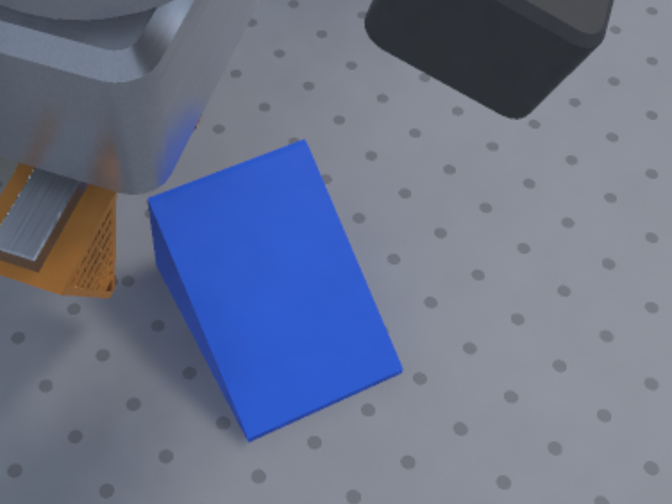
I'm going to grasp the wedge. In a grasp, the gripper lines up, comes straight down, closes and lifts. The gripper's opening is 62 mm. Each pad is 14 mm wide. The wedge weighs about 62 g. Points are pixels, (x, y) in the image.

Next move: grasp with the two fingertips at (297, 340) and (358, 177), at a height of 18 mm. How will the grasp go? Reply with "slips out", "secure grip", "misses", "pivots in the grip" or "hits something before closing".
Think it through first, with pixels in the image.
Way in: clear.
The fingers overlap it by 11 mm from their tips.
They meet a corner or a slope.
That's too steep for friction to hold.
Answer: slips out
